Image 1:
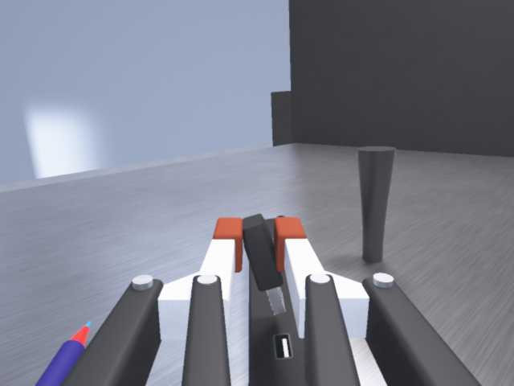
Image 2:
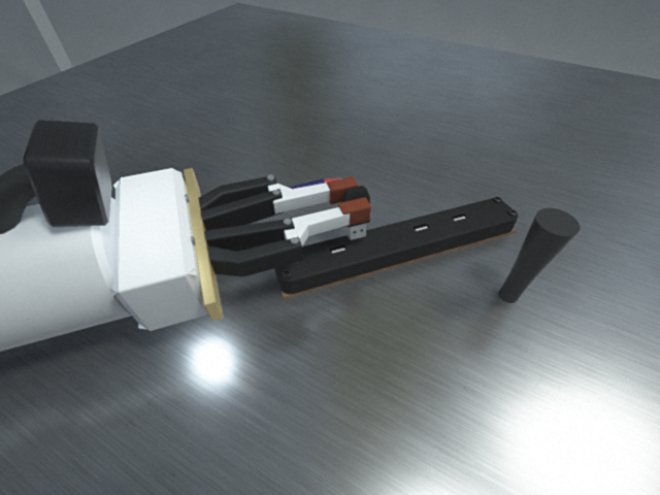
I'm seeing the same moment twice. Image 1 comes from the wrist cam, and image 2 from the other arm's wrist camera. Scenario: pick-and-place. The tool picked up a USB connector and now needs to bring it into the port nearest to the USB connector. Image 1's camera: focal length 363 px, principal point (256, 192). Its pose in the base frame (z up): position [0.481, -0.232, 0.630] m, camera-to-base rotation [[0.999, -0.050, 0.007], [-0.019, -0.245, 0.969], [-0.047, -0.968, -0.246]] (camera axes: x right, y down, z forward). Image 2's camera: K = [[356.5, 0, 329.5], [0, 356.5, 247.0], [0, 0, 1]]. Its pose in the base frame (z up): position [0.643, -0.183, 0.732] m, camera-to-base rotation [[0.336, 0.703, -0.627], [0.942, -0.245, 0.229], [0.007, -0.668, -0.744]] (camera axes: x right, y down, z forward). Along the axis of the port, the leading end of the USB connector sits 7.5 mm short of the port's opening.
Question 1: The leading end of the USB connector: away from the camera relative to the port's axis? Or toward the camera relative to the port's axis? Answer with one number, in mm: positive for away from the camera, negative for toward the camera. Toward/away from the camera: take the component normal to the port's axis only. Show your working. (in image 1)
Image 1: tip at (278, 305), port at (282, 345)
Image 2: tip at (357, 236), port at (338, 248)
Let g be the gap along the axis, d the offset away from image 1's camera, and s the offset to the right in image 1
s ≈ 0.3 mm
In image 1 it looks 14.5 mm out along the axis: 0.8 g + 0.61 d = 14.5
In image 2 it looks 13.4 mm across the axis (right is positive): 0.94 d + 0.34 s = 13.4
Solving: g = 7.3 mm, d = 14.1 mm
Answer: 14.1
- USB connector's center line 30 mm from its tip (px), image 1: (256, 236)
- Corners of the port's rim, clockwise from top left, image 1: (274, 335), (287, 334), (291, 357), (277, 358)
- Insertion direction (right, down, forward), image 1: [0.12, 0.96, 0.25]
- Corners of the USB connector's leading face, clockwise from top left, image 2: (348, 237), (363, 233), (366, 236), (350, 240)
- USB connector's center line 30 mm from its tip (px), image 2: (356, 198)
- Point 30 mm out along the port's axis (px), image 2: (338, 215)
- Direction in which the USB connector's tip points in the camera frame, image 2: [0.07, 0.82, 0.57]
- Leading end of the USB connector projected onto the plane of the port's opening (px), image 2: (356, 244)
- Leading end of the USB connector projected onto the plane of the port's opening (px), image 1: (280, 322)
